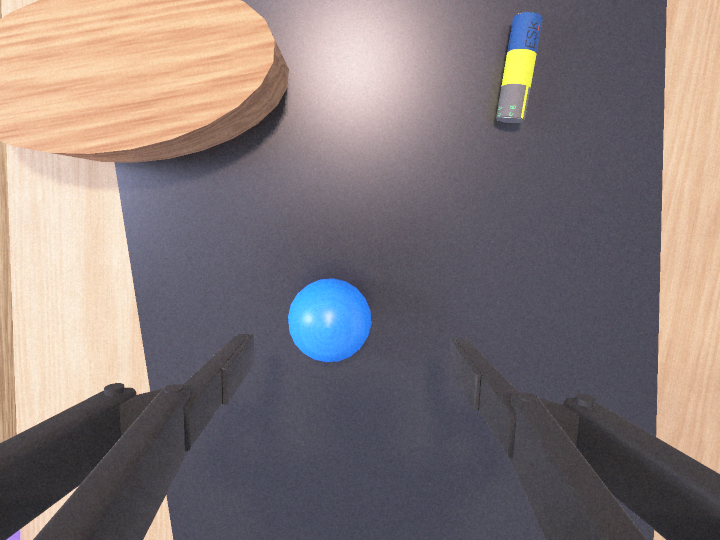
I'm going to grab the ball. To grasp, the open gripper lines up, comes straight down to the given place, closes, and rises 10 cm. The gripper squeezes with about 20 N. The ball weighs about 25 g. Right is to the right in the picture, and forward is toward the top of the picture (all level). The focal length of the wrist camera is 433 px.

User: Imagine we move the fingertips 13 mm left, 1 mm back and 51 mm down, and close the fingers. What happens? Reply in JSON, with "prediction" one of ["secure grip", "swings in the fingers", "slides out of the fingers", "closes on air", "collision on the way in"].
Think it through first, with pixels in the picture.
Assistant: Open fingertips: (252, 318) and (403, 322)
Their height above the table: 26 mm
Way in: clear.
The fingers overlap it by 17 mm from their tips.
Width at the pads: 41 mm
Once gripped, the pads press on it about 10° from head-on.
Weight: about 25 g
Center of mass: (329, 319), 1 mm horizontally from the middle of where it's gripped
The pads can hold that.
Answer: {"prediction": "secure grip"}

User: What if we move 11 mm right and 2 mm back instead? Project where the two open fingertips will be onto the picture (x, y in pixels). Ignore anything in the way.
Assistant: (283, 353) and (478, 358)

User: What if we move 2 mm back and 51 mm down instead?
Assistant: (277, 320) and (428, 324)
